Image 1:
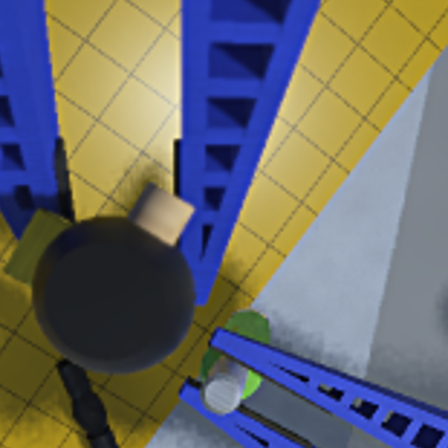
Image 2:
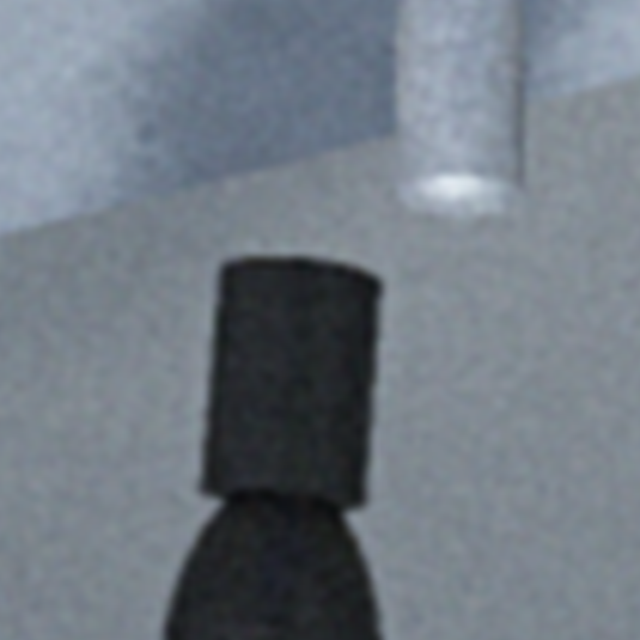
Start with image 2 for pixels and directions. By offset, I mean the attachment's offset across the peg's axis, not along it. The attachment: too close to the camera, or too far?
Too far

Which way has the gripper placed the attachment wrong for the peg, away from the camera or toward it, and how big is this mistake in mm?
Away from the camera, 30.2 mm.

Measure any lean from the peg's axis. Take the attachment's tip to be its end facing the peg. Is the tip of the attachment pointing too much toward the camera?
No

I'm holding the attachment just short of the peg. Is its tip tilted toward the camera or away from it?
Away from the camera.

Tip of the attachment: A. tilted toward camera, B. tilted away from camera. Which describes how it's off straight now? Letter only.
B

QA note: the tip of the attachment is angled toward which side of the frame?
Right

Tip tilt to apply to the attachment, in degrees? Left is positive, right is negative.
+3.2°

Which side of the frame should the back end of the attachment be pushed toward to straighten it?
Right

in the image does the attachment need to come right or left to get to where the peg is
right

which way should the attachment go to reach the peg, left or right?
right

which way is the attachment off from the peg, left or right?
left
